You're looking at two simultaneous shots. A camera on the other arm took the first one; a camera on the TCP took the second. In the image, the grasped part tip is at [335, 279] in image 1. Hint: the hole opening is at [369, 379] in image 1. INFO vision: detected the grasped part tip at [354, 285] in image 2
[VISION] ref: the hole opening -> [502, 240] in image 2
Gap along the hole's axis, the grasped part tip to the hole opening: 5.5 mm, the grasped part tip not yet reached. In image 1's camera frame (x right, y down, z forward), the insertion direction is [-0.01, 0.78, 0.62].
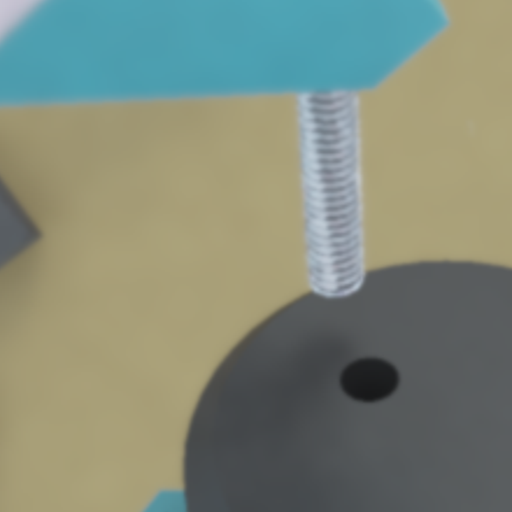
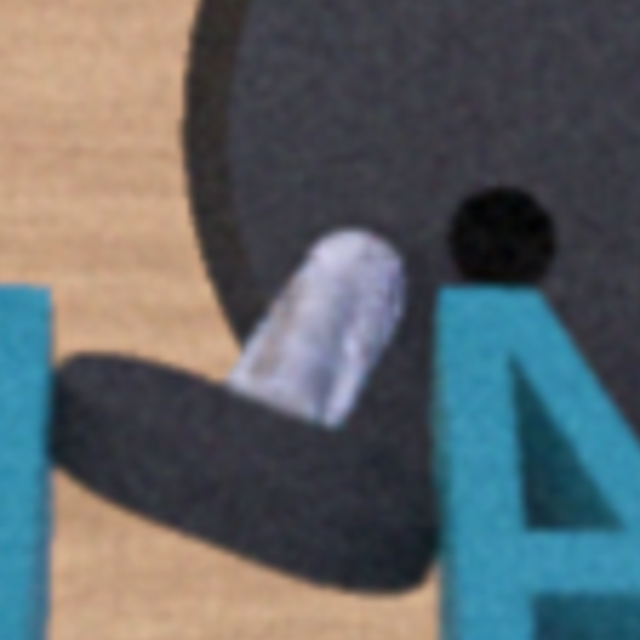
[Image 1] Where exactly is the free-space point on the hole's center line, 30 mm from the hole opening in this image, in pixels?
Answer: [354, 32]
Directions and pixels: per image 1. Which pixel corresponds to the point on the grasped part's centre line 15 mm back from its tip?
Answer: [328, 112]
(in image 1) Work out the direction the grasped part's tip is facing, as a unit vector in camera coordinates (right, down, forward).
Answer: [-0.02, 0.78, 0.62]
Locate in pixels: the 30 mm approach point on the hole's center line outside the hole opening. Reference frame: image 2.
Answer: [424, 427]
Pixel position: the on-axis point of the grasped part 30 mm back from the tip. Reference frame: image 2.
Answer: [236, 482]
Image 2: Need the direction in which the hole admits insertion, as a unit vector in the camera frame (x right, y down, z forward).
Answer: [0.16, 0.02, 0.99]
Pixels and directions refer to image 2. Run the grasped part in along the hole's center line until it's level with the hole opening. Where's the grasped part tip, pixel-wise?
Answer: [371, 256]
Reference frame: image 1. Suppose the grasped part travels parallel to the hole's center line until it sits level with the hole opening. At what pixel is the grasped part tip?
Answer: [339, 333]
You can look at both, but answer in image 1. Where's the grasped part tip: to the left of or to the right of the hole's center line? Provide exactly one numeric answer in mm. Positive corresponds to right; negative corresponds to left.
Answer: -2.0
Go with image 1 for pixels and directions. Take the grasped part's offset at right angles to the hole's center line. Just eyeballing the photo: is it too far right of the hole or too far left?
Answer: It's too far left.
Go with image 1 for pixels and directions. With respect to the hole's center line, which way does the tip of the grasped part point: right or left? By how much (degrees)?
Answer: left, 0.5 degrees
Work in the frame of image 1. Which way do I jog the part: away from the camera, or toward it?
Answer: toward
